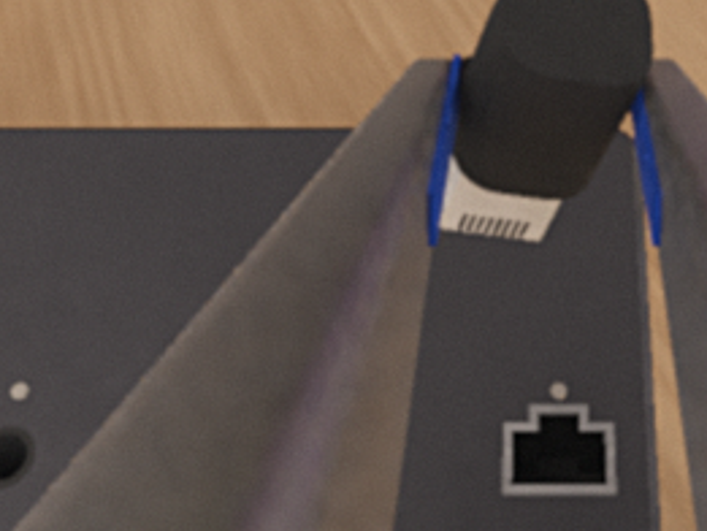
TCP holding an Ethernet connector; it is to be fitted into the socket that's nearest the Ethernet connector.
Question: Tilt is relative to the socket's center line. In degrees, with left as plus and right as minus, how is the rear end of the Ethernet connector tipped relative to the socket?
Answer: -15.0°

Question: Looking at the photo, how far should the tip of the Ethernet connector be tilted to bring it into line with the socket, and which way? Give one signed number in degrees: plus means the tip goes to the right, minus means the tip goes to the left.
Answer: 15.0°

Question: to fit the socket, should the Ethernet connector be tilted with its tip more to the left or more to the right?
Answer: right

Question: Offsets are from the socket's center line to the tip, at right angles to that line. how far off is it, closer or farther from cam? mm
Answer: farther, 15 mm

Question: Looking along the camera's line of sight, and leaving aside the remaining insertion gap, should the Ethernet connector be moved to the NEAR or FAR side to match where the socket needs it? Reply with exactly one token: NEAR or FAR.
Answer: NEAR

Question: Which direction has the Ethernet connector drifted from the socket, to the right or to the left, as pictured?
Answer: It has drifted to the left.

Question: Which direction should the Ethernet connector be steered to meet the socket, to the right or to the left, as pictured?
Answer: It should be steered to the right.
